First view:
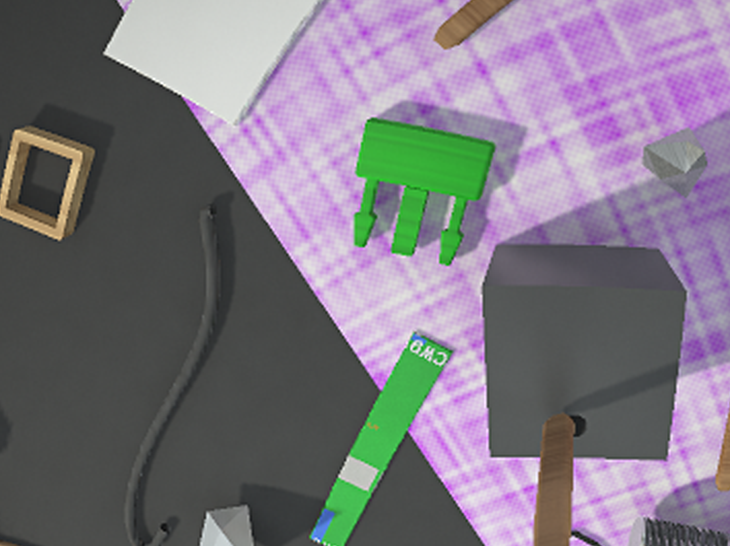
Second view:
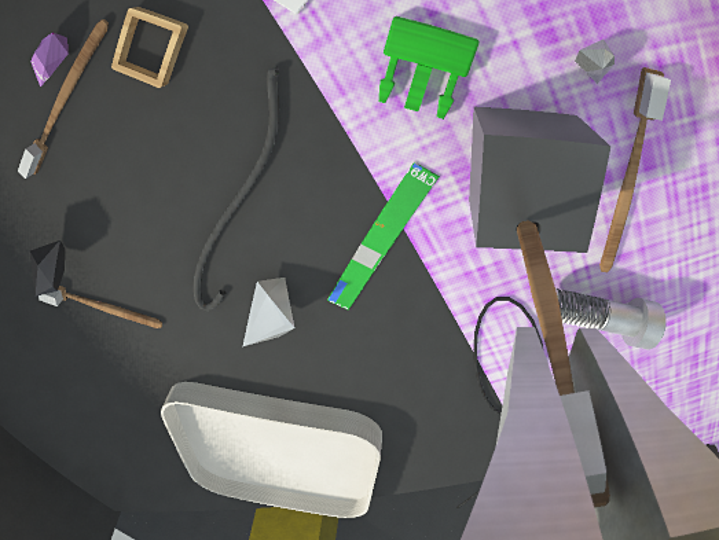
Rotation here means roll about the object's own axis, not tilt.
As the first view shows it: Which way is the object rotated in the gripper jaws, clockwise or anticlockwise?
Anticlockwise
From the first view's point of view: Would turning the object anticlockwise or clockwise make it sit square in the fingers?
Clockwise
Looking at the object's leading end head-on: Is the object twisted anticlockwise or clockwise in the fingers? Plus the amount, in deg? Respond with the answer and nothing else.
18.0° clockwise
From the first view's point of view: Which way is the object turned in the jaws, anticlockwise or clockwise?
Anticlockwise
